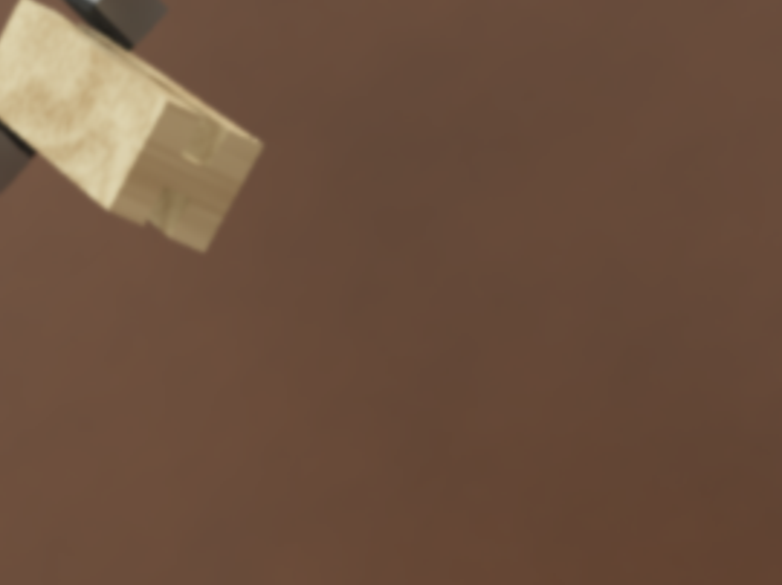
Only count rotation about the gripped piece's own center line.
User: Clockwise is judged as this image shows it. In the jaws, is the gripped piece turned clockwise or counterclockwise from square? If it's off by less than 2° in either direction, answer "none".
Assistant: Counterclockwise
